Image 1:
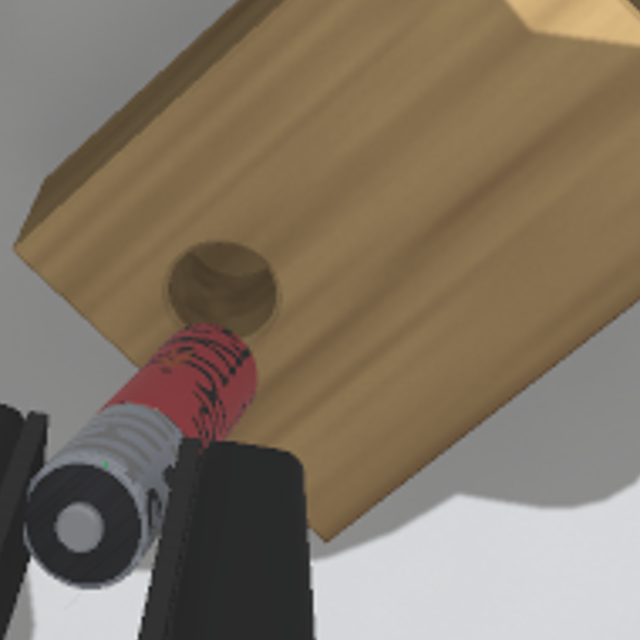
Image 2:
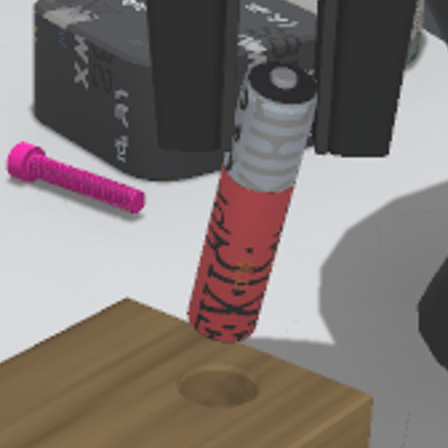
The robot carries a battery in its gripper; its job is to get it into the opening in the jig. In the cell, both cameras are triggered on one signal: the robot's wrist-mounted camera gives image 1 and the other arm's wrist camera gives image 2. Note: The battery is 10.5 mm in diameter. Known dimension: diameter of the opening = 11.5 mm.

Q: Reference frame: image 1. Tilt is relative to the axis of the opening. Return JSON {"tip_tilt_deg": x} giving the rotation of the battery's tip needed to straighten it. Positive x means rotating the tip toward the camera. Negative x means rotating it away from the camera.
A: {"tip_tilt_deg": 14}

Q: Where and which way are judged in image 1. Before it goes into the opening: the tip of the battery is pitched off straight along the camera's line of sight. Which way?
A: Away from the lens

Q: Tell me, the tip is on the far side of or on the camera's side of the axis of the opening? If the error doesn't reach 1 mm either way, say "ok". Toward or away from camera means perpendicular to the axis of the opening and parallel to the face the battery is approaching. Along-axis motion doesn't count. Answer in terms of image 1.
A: Far side

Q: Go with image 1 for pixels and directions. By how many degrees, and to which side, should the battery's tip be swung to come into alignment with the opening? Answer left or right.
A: 9 degrees, left

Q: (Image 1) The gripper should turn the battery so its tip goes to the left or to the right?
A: So the tip goes to the left.
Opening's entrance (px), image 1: [221, 295]
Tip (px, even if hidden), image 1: [208, 373]
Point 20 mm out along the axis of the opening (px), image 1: [200, 397]
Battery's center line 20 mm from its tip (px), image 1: [159, 432]
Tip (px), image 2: [221, 319]
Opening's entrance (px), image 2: [218, 385]
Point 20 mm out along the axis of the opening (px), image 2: [224, 264]
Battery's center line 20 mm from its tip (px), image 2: [247, 217]
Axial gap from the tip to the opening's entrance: 9 mm
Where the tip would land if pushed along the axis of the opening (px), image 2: [219, 371]
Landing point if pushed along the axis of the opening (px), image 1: [217, 330]

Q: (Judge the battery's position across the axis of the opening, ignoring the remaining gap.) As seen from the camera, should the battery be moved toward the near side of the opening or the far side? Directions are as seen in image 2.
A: near

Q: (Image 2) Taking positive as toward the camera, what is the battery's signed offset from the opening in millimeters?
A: -4 mm
